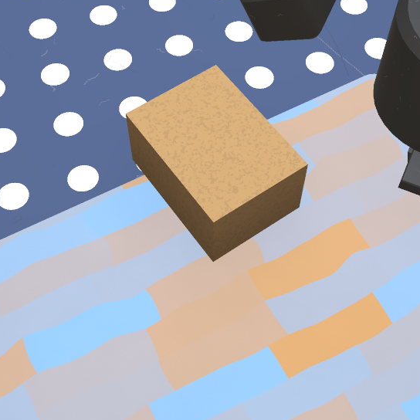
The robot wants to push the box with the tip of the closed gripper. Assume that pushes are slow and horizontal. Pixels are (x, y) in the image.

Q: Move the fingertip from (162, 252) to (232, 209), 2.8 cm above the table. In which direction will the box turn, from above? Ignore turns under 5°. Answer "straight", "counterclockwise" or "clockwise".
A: counterclockwise
